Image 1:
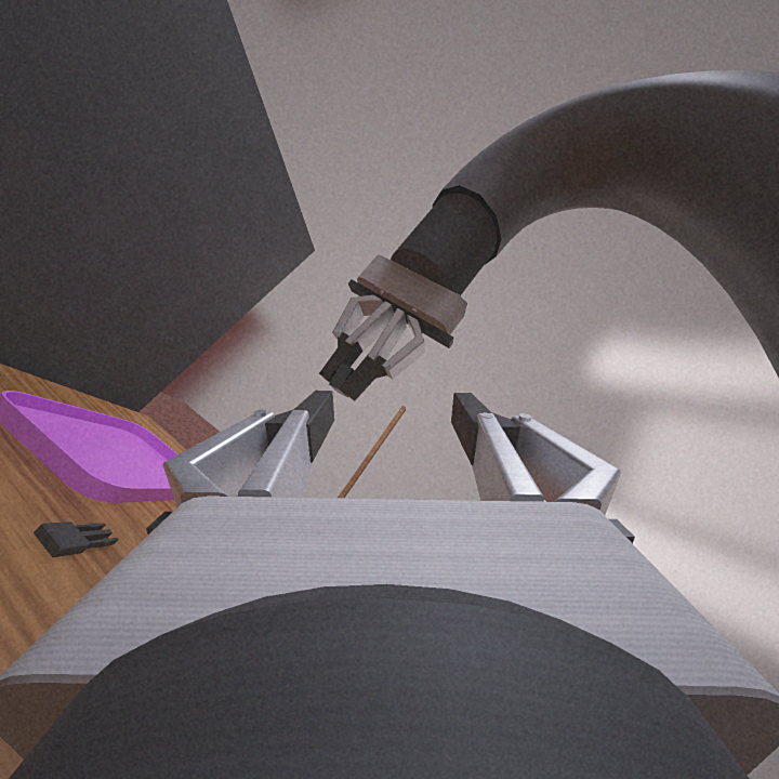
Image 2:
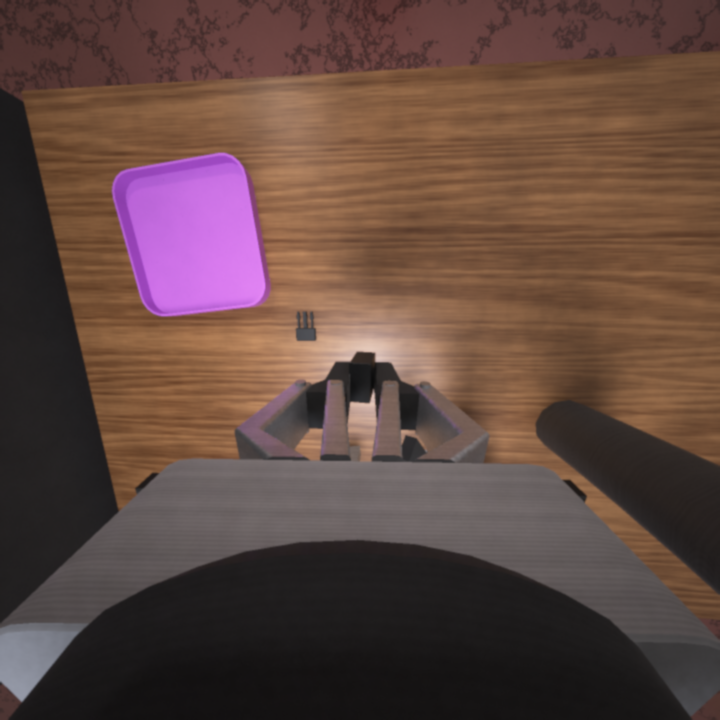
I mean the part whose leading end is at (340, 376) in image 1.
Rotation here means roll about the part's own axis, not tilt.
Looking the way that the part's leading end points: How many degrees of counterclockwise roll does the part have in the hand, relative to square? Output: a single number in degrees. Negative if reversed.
-9

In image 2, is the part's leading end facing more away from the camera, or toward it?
away
